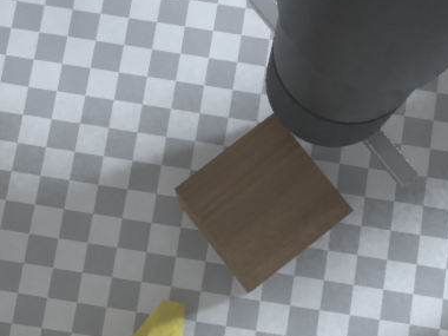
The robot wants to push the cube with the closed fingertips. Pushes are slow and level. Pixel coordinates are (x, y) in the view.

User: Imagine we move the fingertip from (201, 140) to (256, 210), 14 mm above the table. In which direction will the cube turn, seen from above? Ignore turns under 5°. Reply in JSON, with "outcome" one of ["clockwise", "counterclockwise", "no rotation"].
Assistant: {"outcome": "no rotation"}
